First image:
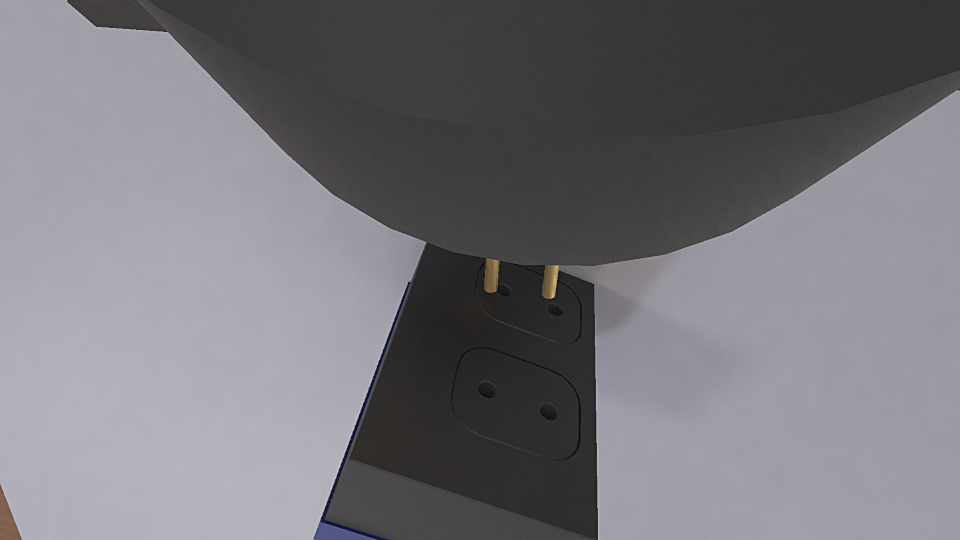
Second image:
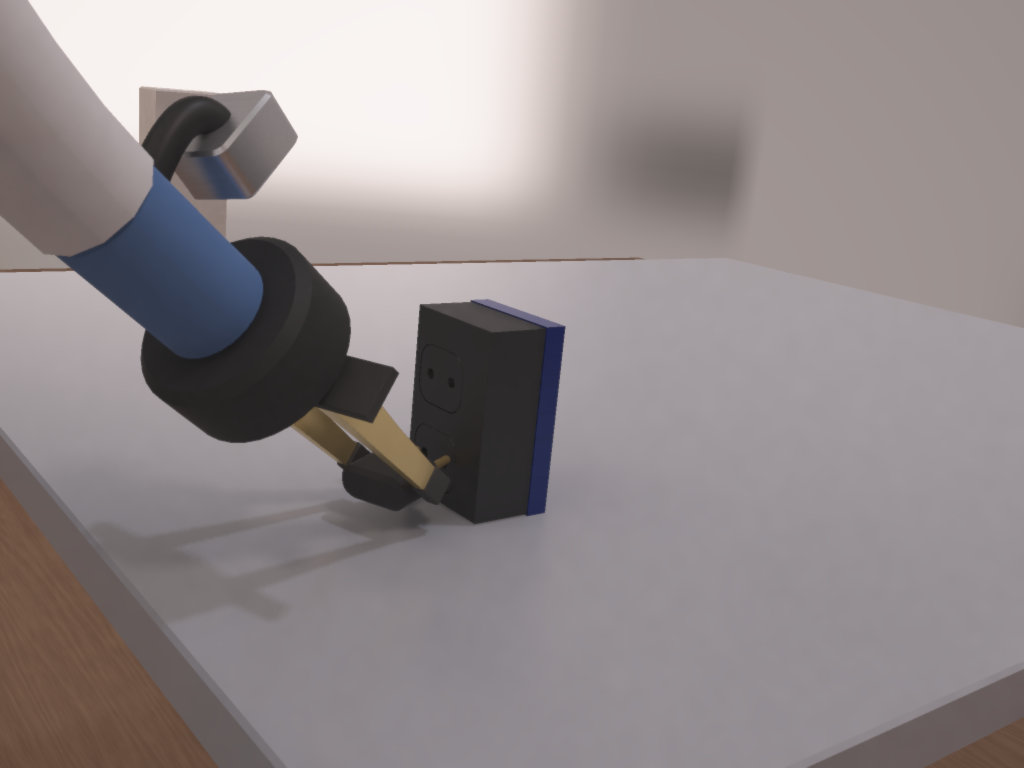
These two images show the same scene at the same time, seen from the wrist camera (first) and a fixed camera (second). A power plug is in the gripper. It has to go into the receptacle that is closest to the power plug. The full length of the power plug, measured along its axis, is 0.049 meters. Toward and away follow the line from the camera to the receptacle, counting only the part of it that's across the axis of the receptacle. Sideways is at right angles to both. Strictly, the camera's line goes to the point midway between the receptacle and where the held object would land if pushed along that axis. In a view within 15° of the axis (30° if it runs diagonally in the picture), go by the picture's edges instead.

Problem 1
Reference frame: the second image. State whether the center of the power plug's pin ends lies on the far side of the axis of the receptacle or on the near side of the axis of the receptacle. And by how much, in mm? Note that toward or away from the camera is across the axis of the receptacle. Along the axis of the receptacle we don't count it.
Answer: 7 mm to the near side
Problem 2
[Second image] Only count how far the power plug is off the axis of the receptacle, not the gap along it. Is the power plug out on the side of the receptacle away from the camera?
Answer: No
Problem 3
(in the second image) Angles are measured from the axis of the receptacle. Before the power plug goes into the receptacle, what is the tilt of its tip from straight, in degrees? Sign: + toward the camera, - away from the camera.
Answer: -14.2°
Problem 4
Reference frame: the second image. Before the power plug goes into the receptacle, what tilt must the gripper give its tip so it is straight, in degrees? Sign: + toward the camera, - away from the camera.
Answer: +14.2°
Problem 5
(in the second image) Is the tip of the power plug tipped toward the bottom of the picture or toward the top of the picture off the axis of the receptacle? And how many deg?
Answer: 14.6° up
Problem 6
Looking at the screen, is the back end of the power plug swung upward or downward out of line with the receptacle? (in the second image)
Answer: downward
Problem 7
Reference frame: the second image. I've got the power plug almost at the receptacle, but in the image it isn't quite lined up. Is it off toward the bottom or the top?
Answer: top
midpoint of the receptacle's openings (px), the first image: (529, 299)
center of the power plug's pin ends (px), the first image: (519, 293)
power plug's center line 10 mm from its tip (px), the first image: (521, 267)
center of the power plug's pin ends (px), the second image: (432, 454)
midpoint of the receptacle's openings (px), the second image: (434, 458)
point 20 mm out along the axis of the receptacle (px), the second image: (401, 462)
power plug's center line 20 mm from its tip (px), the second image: (407, 468)
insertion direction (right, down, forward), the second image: [0.79, -0.08, 0.60]
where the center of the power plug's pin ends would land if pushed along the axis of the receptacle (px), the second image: (440, 453)
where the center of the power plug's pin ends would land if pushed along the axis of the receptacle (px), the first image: (513, 302)
